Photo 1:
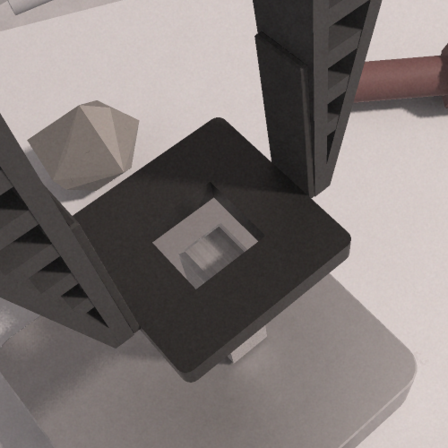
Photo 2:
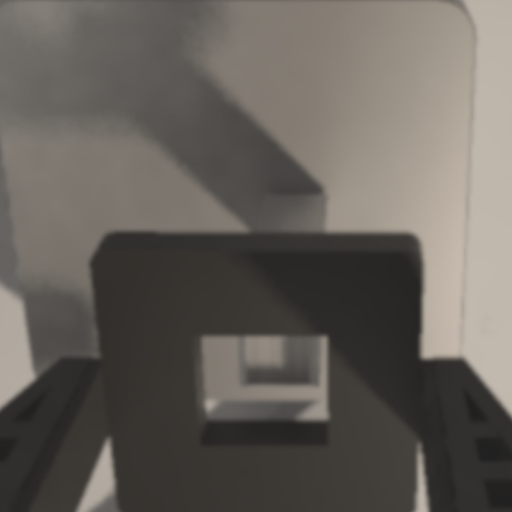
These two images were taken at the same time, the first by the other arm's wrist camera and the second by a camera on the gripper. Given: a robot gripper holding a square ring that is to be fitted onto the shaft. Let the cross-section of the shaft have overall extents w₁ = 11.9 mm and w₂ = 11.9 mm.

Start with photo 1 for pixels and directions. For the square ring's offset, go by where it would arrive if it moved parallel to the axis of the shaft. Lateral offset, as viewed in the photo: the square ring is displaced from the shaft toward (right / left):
Left

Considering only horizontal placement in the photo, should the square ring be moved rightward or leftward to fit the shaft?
It should be moved rightward.

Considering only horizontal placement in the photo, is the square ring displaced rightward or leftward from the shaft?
It's displaced leftward.
